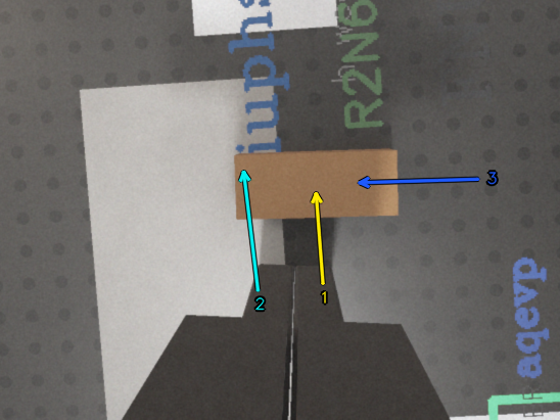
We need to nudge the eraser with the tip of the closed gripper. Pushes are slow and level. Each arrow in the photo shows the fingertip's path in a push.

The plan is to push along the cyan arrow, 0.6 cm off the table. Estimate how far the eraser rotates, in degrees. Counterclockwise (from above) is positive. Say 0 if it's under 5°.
-34

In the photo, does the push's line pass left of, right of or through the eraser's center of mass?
Left of it

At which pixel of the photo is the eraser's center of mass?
(315, 183)

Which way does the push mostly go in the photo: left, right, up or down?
up
